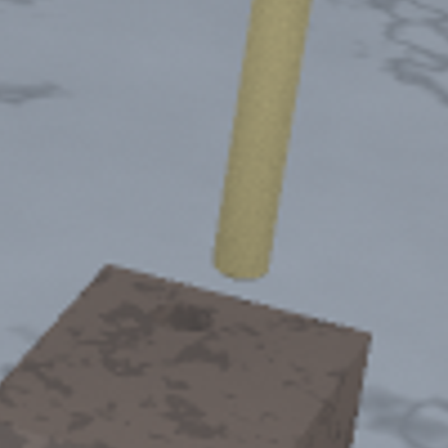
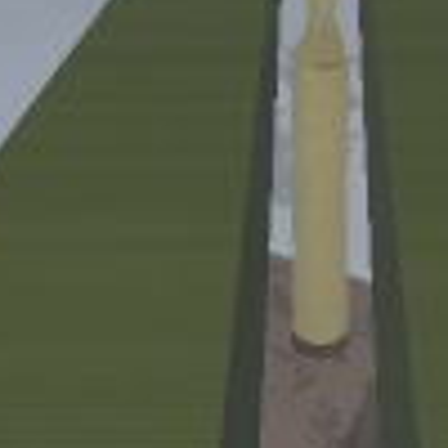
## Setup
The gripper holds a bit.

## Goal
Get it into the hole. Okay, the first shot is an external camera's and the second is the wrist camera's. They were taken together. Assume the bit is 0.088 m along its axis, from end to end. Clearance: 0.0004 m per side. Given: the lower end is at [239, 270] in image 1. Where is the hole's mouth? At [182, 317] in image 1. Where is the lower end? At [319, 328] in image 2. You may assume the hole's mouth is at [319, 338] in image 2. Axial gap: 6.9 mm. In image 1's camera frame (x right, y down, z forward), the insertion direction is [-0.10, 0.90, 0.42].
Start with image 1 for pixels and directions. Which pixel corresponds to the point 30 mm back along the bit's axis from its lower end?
[275, 41]
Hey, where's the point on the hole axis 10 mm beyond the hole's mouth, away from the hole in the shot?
[193, 243]
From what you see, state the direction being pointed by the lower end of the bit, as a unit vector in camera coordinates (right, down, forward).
[-0.10, 0.90, 0.42]
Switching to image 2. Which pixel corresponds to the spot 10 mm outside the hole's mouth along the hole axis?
[319, 276]
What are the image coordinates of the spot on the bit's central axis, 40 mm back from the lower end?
[319, 54]
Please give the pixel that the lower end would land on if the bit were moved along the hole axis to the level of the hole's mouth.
[319, 372]
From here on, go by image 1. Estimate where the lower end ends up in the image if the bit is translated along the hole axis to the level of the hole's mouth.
[231, 321]
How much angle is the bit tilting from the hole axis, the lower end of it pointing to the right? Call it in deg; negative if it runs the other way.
0
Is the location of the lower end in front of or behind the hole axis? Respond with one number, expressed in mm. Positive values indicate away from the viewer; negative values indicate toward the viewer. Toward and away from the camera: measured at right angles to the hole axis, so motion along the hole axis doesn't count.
1.0
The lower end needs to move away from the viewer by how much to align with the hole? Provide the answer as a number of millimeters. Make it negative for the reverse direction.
-1.0
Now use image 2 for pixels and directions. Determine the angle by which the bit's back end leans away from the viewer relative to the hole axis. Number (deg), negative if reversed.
0
